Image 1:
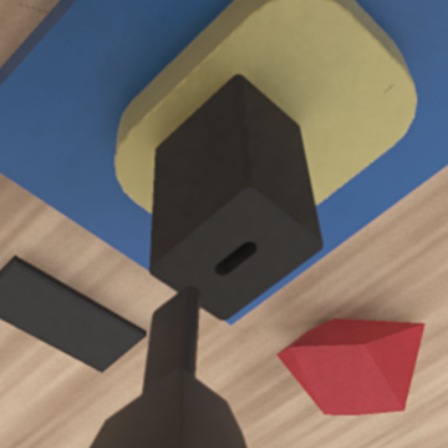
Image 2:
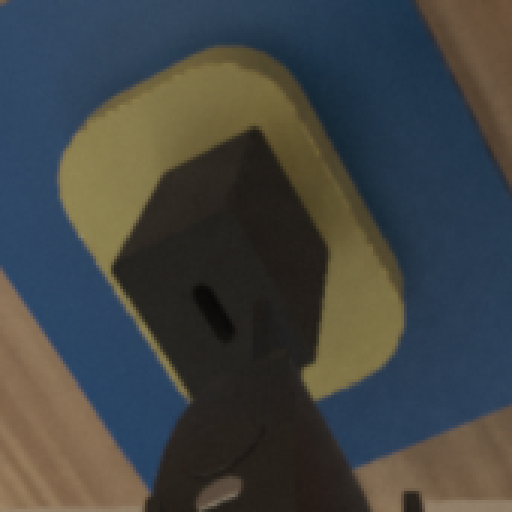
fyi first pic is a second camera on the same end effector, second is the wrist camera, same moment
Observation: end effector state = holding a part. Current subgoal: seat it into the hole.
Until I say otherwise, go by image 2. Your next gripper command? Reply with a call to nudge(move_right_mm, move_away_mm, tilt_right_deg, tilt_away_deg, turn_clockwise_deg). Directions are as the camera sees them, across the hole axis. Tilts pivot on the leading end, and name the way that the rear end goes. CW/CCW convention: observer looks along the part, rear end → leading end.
nudge(-6.7, 7.7, -5, 3, -2)
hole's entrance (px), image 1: (235, 258)
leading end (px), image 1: (176, 303)
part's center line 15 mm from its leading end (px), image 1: (167, 392)
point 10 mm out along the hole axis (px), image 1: (239, 308)
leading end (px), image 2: (277, 330)
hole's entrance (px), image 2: (214, 314)
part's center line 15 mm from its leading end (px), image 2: (278, 405)
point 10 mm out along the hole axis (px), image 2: (201, 355)
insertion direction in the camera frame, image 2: [0.11, -0.37, 0.92]
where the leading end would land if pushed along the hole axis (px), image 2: (289, 268)
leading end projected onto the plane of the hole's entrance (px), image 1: (177, 225)
